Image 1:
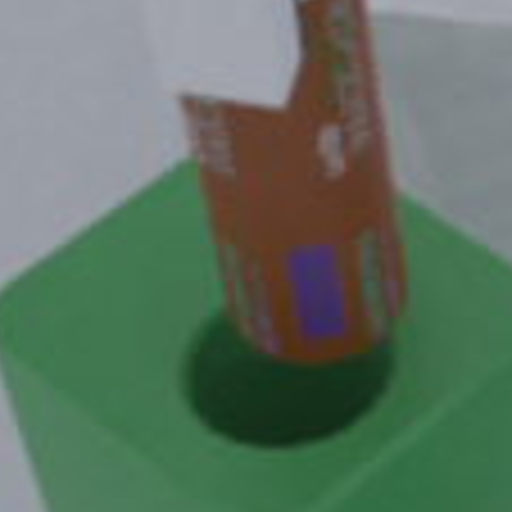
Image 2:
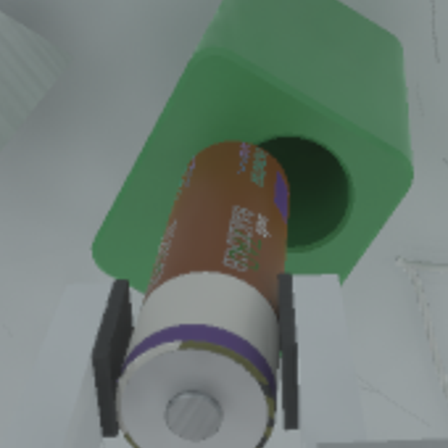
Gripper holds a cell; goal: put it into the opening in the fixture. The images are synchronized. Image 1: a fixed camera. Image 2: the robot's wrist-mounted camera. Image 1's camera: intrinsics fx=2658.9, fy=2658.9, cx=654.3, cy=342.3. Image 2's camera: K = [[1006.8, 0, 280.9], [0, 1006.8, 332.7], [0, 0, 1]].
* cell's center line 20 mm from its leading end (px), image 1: [292, 159]
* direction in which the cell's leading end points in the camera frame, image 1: [0.03, 0.63, 0.78]
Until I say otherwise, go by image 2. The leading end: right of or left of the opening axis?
left
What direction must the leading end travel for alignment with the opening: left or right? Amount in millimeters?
right, 9.0 mm
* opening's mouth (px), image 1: [287, 364]
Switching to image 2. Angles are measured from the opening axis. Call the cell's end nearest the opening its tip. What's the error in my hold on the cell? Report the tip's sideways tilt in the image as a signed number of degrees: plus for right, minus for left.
-3°
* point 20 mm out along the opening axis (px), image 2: [279, 248]
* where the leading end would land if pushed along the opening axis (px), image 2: [235, 190]
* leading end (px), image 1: [318, 294]
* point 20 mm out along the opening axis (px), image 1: [257, 223]
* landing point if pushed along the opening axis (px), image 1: [319, 298]
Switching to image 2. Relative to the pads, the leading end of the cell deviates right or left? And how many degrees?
right, 3 degrees
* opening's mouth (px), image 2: [289, 195]
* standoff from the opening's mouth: 0.7 mm
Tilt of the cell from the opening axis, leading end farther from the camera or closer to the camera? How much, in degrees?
farther, 2 degrees
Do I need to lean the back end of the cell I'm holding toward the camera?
No.
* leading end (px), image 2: [234, 192]
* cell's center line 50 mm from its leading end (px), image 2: [206, 344]
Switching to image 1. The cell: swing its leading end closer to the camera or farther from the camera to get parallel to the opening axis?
closer
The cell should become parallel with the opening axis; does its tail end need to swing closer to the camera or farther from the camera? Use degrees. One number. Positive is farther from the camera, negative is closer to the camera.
3
